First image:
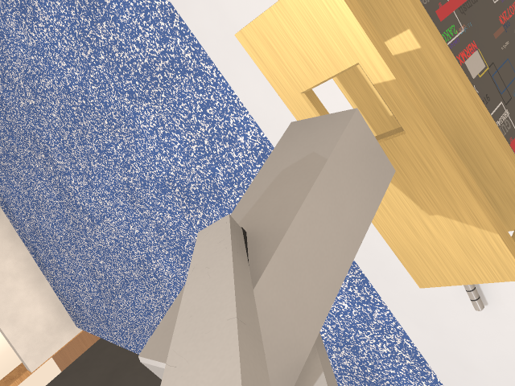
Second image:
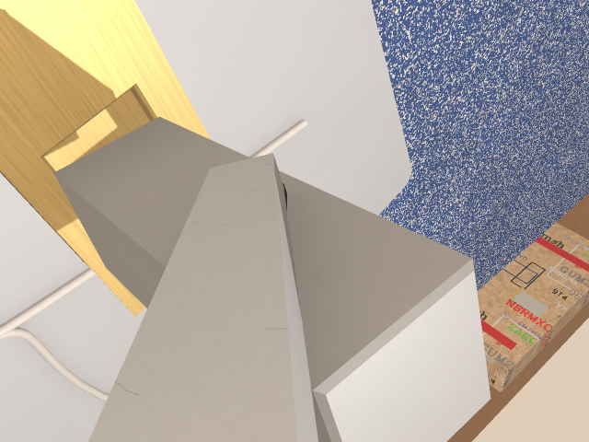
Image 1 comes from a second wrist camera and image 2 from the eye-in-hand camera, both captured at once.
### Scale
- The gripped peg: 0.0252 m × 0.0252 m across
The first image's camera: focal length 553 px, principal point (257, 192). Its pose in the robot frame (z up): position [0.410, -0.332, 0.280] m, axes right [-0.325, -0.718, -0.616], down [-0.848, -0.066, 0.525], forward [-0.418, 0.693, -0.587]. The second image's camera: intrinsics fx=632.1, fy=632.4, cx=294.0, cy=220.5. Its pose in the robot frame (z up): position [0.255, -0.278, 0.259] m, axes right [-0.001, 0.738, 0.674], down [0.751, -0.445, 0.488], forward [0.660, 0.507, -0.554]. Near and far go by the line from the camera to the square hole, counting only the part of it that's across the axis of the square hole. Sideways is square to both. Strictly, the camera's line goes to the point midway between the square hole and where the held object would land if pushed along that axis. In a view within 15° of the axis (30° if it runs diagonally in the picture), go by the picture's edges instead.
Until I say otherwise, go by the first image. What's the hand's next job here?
Tilt the gripped peg's tail end 8° left and 3° toward the camera, pivoting on its tip. Turn it 11° counterclockwise, as seen from its tail end. Shift the gripped peg 4.6 mm left and 3.3 mm away from the camera. Then push it straight in.
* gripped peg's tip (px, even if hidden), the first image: (343, 144)
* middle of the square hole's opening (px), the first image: (351, 112)
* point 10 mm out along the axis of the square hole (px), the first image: (337, 129)
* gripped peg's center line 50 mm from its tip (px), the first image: (271, 272)
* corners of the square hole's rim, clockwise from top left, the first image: (303, 94), (357, 65), (403, 132), (345, 153)
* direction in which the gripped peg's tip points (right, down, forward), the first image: [0.46, -0.72, 0.52]
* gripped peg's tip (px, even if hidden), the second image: (130, 192)
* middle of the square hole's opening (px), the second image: (119, 161)
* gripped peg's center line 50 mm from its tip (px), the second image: (255, 280)
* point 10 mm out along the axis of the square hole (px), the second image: (139, 176)
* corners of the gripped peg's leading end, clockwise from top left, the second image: (57, 173), (155, 120), (192, 208), (106, 261)
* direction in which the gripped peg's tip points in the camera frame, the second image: [-0.60, -0.32, 0.74]
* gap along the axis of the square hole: 16.5 mm
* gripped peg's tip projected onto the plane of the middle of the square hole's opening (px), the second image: (97, 165)
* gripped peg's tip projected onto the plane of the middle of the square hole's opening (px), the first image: (366, 115)

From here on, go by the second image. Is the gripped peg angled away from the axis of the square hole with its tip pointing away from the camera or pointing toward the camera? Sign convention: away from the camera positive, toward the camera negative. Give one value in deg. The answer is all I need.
8

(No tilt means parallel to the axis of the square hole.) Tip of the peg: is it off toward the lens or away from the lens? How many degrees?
Away from the lens, 8°
